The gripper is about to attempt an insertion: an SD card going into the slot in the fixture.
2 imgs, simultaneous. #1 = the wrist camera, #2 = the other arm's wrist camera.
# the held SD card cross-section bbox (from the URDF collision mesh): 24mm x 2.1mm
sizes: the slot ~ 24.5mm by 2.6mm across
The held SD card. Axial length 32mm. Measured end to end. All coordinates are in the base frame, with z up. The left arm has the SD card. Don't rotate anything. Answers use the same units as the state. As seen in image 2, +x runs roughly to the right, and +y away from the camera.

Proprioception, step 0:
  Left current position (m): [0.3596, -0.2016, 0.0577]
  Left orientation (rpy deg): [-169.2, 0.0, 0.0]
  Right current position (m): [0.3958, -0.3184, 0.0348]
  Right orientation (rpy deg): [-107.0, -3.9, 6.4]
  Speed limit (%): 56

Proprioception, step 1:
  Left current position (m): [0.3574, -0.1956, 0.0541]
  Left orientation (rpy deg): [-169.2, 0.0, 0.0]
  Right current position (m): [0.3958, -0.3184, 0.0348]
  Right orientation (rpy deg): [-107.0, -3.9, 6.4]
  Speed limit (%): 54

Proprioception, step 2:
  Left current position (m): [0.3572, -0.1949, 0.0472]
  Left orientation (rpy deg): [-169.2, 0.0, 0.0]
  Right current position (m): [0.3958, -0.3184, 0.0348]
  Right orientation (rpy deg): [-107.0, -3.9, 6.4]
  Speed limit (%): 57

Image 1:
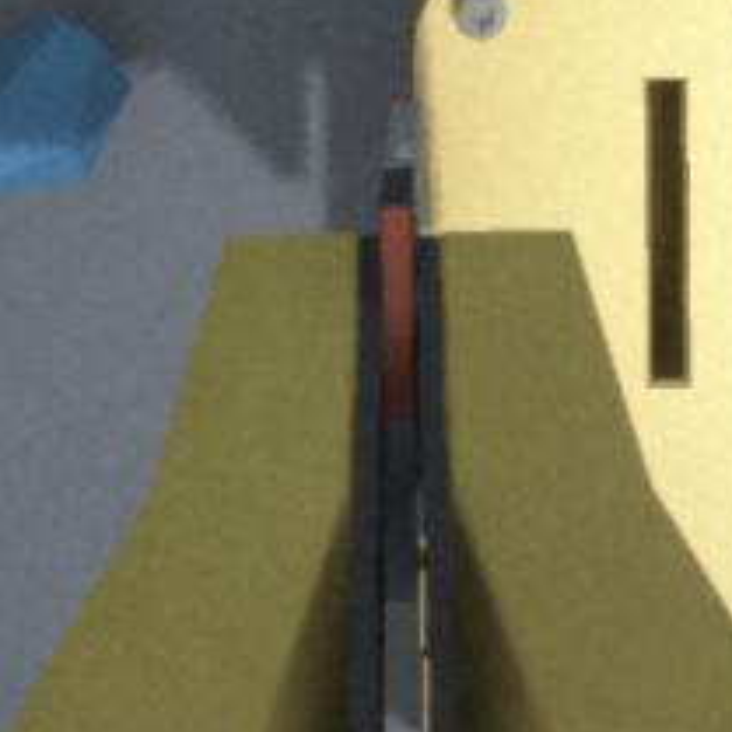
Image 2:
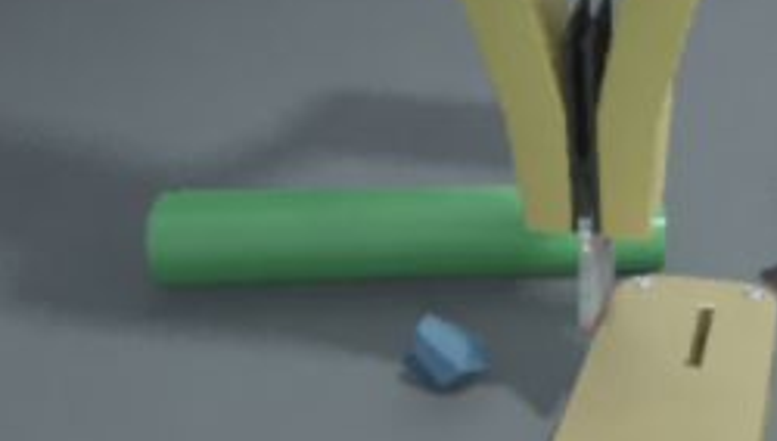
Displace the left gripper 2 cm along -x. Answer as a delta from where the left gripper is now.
[-0.0200, 0.0000, 0.0000]
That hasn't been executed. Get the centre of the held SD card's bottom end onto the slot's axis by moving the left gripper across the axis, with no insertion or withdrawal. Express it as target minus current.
[0.0208, -0.0003, 0.0000]
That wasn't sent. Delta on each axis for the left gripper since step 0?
[-0.0024, 0.0067, -0.0105]
